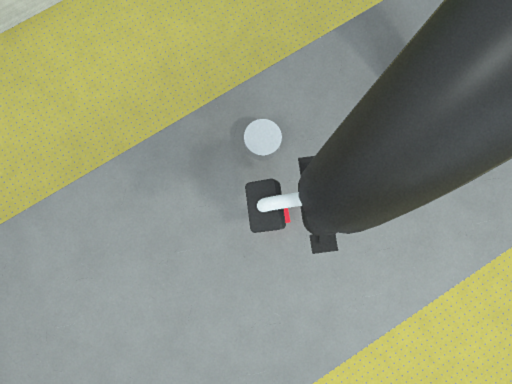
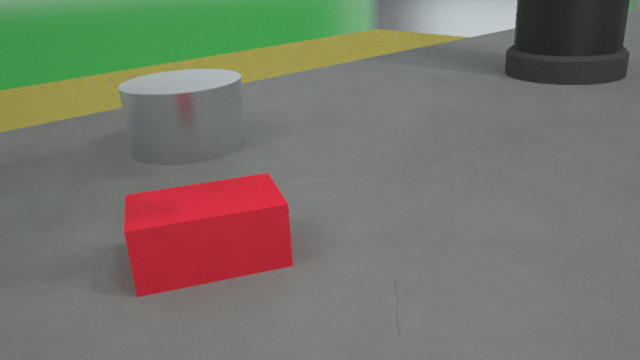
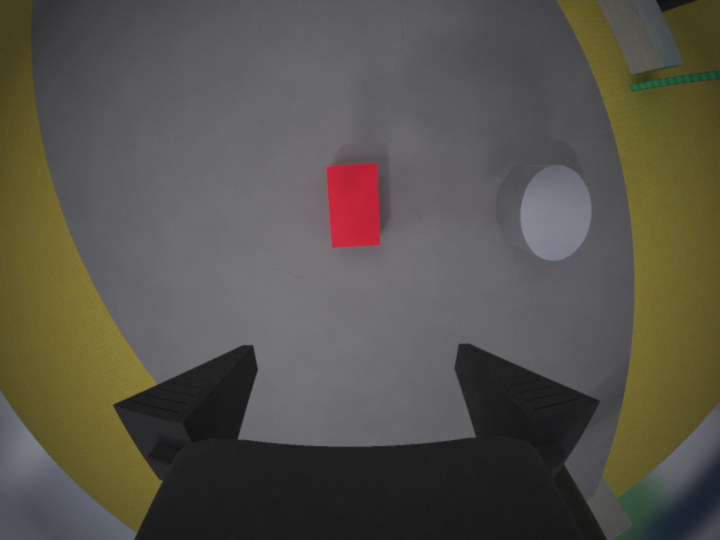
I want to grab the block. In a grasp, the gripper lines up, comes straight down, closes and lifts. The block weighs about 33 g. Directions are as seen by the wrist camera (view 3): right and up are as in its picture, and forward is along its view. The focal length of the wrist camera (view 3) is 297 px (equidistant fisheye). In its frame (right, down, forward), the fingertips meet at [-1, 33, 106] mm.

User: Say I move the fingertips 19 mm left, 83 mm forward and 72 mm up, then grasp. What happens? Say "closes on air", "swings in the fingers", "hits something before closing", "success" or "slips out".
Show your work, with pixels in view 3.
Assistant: Open fingertips: [271, 211] and [388, 209]
Their height above the table: 14 mm
Way in: clear.
The fingers overlap it by 9 mm from their tips.
Width at the pads: 30 mm
Once gripped, the pads press on it head-on.
Weight: about 33 g
Center of mass: [353, 204], 3 mm horizontally from the middle of where it's gripped
The pads can hold that.
Answer: success
